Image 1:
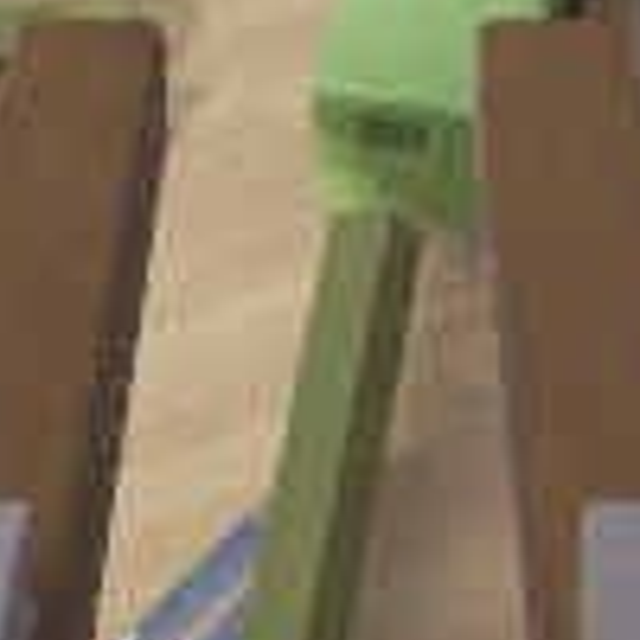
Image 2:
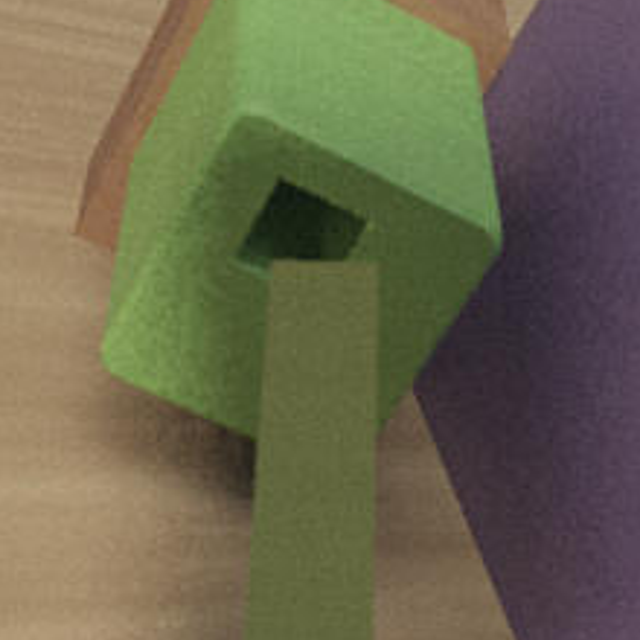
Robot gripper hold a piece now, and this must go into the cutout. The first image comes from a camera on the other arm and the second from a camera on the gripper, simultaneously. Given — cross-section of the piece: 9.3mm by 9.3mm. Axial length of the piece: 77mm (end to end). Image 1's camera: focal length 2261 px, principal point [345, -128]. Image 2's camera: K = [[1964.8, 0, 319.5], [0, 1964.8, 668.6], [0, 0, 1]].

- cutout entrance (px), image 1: [394, 138]
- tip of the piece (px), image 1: [378, 223]
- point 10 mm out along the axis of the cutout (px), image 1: [378, 201]
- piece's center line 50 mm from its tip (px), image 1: [302, 603]
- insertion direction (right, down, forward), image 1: [0.23, -0.78, 0.59]
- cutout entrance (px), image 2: [301, 241]
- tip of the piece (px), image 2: [324, 303]
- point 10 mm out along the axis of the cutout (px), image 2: [300, 294]
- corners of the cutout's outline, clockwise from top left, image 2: [280, 178], [369, 223], [321, 302], [233, 260]
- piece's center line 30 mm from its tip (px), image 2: [314, 536]
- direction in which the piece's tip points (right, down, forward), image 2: [0.03, -0.73, 0.68]
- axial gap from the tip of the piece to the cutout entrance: 1.47 cm
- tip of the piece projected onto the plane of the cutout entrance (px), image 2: [324, 225]
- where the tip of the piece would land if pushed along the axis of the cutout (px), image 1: [402, 130]
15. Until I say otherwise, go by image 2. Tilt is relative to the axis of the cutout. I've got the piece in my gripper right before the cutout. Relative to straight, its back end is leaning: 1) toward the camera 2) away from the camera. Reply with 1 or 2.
2
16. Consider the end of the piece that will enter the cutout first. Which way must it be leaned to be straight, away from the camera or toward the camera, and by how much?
Away from the camera, 7°
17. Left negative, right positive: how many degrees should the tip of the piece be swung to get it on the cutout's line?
-2°
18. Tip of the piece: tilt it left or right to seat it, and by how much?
Left by 2°
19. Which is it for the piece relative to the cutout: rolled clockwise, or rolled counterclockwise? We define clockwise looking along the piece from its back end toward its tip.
counterclockwise
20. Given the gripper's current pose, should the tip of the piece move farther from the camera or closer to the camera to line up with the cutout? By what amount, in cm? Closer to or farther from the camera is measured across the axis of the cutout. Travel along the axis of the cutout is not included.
farther, 0.17 cm
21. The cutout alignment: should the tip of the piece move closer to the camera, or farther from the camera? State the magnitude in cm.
farther, 0.17 cm
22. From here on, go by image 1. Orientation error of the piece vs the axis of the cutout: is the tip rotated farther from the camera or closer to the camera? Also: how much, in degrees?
closer, 7°
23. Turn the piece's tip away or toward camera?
away
